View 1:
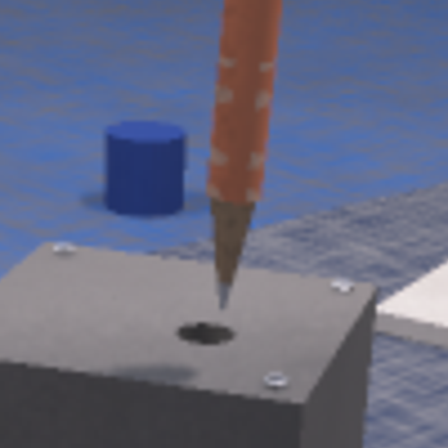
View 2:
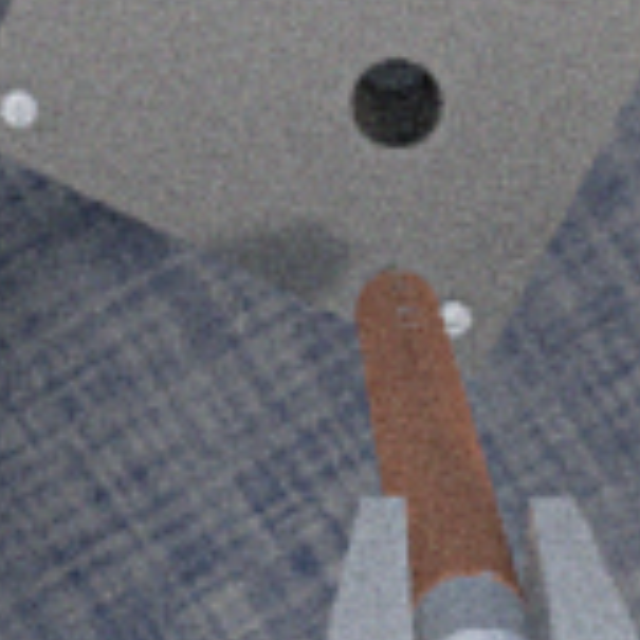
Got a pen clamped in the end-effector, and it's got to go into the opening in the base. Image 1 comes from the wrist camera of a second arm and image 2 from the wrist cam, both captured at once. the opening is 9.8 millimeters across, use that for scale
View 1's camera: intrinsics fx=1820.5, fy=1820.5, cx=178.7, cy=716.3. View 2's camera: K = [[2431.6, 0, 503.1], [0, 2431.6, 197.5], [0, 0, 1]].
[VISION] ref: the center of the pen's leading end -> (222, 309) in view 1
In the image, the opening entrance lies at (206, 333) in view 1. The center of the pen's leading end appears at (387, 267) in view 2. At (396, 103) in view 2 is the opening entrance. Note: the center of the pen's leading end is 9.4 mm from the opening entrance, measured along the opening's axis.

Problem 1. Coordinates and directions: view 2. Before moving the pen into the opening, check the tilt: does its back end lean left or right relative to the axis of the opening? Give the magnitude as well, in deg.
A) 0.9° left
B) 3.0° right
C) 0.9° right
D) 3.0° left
B

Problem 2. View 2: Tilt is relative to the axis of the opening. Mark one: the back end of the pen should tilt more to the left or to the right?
left

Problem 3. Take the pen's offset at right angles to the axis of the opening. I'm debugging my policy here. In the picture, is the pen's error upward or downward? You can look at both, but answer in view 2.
Downward

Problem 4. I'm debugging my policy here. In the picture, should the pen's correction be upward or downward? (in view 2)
Upward

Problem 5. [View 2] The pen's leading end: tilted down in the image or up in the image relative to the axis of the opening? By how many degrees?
1.2° down

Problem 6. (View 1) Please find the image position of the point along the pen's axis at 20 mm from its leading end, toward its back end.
(235, 176)

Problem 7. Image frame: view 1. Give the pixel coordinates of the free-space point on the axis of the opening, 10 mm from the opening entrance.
(209, 273)

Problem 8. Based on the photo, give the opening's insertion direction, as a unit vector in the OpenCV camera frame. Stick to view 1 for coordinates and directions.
[-0.04, 0.85, 0.52]

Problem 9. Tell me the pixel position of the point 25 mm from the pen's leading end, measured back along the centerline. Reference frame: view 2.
(402, 333)

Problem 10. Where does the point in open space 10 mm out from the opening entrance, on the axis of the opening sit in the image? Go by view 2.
(397, 123)

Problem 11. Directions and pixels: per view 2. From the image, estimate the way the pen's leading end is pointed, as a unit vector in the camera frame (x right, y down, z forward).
[-0.10, -0.22, 0.97]

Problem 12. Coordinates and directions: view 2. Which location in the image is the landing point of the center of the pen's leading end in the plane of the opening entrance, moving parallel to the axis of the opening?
(387, 244)

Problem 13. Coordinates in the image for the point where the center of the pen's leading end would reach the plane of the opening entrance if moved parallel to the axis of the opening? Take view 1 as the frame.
(219, 368)
